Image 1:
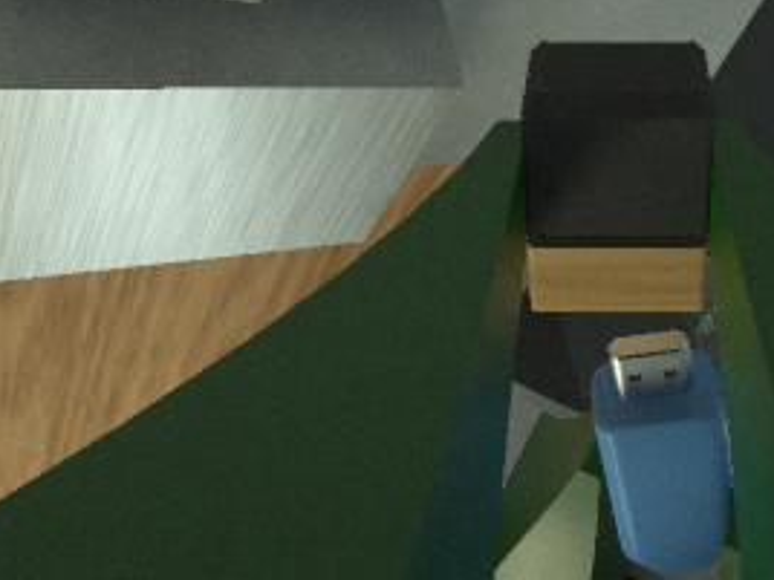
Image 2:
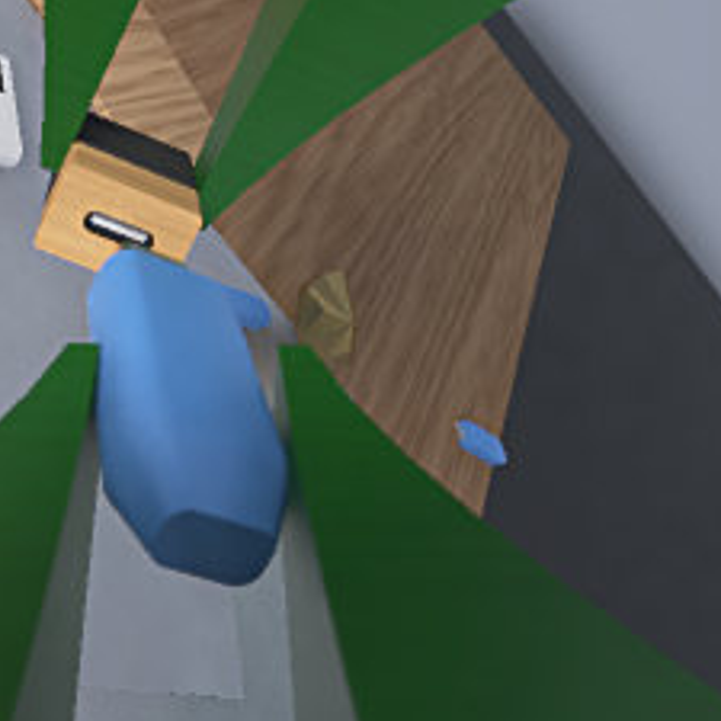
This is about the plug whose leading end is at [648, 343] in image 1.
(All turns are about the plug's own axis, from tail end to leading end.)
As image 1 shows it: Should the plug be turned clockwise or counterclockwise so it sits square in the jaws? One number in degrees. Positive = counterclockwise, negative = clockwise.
-27
